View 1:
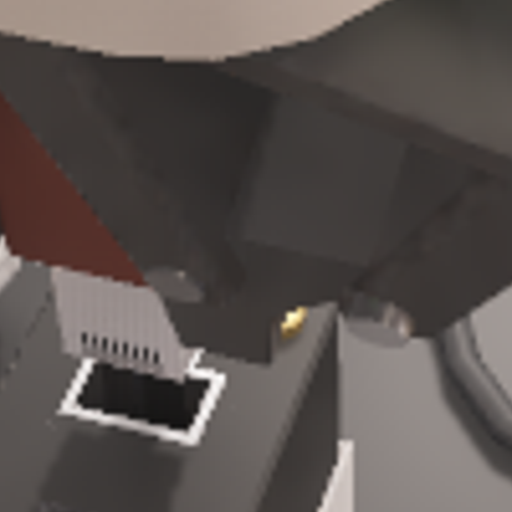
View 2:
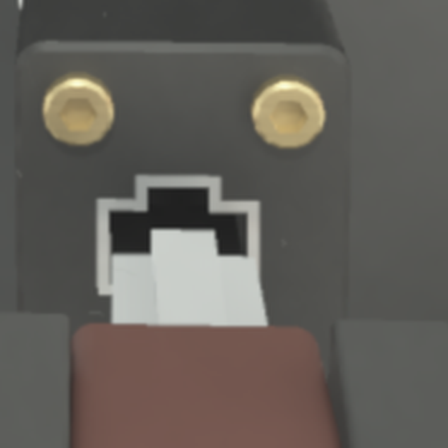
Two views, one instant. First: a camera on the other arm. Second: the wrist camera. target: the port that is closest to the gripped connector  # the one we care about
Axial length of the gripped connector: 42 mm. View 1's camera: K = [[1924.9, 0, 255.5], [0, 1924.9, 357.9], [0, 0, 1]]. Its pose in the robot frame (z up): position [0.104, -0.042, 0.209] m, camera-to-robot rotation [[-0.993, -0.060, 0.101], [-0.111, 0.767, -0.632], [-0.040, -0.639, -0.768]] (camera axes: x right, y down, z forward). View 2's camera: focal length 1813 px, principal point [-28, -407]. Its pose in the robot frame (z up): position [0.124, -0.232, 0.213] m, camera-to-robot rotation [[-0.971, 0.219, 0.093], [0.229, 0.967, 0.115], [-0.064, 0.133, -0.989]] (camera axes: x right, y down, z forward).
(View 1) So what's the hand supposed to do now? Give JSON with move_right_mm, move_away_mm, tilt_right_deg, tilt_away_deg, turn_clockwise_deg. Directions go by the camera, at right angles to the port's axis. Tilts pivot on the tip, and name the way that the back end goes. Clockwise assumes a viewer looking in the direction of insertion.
{"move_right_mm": 0.0, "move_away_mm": -0.1, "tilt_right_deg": 0, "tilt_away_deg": 0, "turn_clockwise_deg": 0}
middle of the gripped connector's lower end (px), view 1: [136, 342]
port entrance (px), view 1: [143, 393]
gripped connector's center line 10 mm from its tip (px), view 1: [127, 269]
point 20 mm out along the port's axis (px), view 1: [124, 250]
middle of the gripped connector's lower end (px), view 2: [182, 292]
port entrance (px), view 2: [178, 248]
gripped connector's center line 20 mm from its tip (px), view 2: [197, 437]
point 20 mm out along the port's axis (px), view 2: [191, 378]
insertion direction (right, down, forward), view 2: [0.06, -0.13, 0.99]
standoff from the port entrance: 7 mm
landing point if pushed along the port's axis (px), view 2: [178, 247]
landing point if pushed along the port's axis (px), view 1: [143, 392]
